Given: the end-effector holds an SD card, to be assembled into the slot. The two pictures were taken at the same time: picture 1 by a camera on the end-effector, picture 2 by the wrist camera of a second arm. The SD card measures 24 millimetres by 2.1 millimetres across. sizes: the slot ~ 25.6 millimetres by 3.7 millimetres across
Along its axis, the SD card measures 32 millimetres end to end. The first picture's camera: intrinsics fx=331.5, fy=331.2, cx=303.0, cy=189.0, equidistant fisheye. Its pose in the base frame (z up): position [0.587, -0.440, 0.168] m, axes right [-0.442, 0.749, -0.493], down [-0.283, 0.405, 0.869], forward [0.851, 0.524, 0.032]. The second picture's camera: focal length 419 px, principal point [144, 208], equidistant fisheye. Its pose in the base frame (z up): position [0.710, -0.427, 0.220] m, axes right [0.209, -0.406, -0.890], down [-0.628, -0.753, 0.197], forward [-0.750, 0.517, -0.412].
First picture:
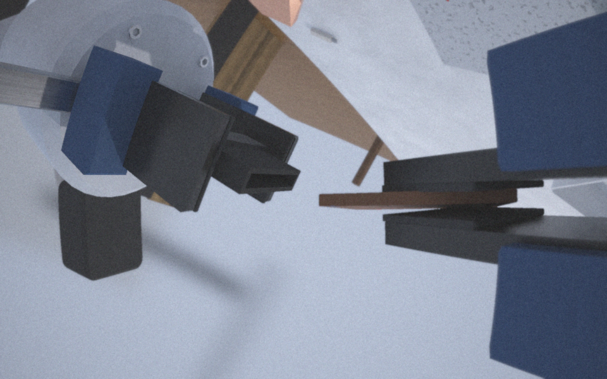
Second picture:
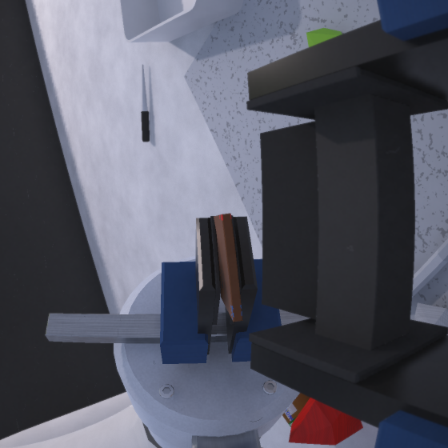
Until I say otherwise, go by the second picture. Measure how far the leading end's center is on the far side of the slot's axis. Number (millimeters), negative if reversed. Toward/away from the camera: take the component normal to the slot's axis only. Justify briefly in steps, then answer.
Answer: The second picture: leading end at [232, 268], slot at [277, 218]
The first picture: leading end at [341, 203], slot at [274, 180]
Let g be the gap along the axis, d the offset away from the second picture's camera, and s the offset downward in the second picture
s ≈ 10.4 mm
In the second picture it looks 9.2 mm out along the axis: 0.67 g - 0.74 d + 0.08 s = 9.2
In the first picture it looks -2.7 mm across the axis (down is positive): -0.92 d + 0.38 s = -2.7
Solving: g = 20.5 mm, d = 7.2 mm
Final answer: 7.2
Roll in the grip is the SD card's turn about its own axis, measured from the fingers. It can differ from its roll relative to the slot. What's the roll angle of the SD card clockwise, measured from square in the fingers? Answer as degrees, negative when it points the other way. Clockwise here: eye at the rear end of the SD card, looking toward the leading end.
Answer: 5
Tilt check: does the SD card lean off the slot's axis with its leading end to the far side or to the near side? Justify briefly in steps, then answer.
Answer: Leading end at [232, 268]
30 mm back along its center line: [220, 257]
If it were straight, that would be at [169, 254]
The difference has a component of 44.1 px to the far side
At about 3.0 px/mm, that's 44.1 / 3.0 = 14.7 mm
Its rear end leans asin(14.7 / 30) = 29° that way, so its leading end points to the near side
Final answer: near side
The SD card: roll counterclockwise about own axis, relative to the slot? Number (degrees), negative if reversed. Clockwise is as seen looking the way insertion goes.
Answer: -5
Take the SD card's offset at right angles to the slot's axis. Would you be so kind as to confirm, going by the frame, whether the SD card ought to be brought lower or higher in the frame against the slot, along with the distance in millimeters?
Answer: Higher, 10.4 mm
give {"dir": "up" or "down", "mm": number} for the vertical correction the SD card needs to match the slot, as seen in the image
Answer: {"dir": "up", "mm": 10.4}
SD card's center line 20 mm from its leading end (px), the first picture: [442, 201]
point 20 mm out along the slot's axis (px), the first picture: [342, 219]
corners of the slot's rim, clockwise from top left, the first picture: [251, 173], [297, 175], [291, 186], [244, 188]
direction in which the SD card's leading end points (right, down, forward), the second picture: [-0.09, -0.04, -0.99]
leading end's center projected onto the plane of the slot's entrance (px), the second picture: [298, 281]
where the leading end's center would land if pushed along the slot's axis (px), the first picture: [260, 159]
